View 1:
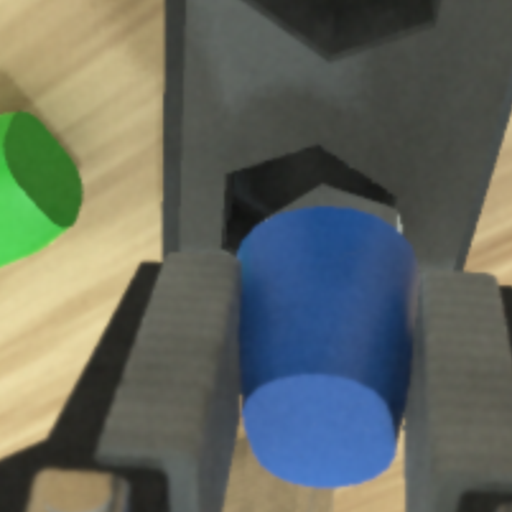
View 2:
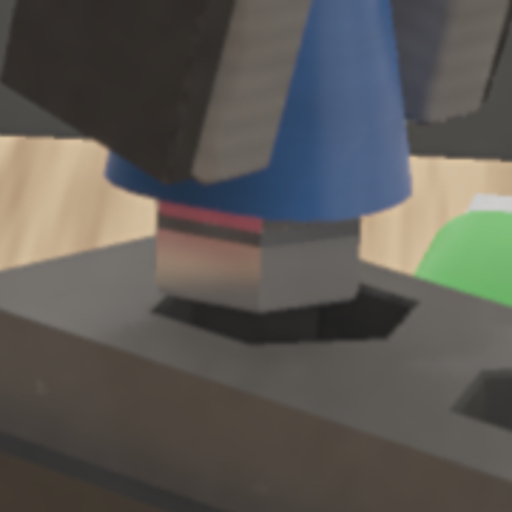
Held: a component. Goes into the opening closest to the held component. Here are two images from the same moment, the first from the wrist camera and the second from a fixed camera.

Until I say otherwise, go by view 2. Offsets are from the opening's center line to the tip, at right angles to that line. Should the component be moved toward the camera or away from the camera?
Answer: away from the camera
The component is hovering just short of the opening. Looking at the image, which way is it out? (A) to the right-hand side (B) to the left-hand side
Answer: B
